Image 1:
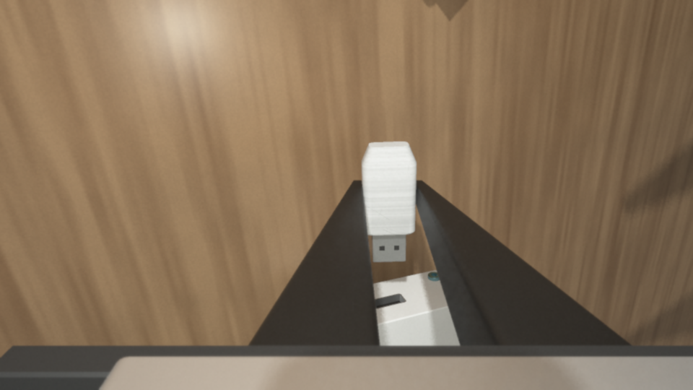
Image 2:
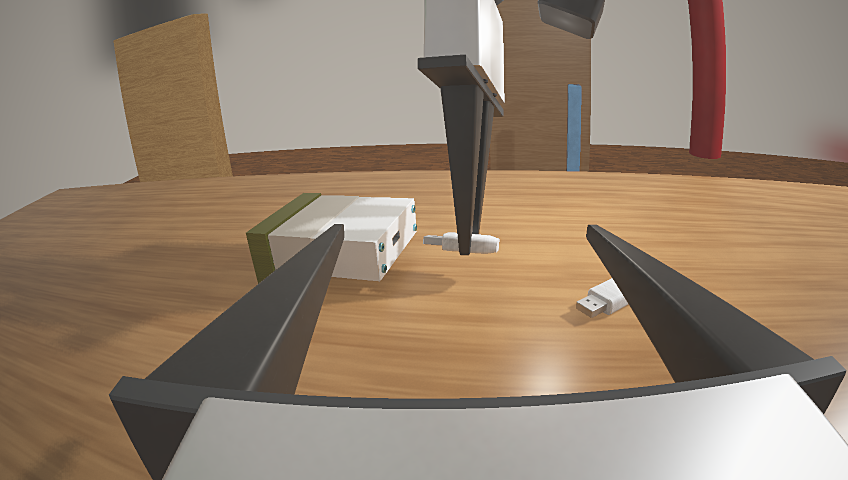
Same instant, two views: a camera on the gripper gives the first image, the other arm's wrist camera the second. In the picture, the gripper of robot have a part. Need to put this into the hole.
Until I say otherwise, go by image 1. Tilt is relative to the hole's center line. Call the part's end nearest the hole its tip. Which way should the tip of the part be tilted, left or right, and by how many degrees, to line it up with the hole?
Left, 2 degrees
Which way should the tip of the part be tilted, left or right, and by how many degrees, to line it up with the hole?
Left, 2 degrees
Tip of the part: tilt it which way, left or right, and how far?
2° to the left
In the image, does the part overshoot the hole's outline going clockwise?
Yes.
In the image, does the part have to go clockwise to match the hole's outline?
No.
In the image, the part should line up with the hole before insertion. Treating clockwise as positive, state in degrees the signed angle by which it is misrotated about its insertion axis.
+20°
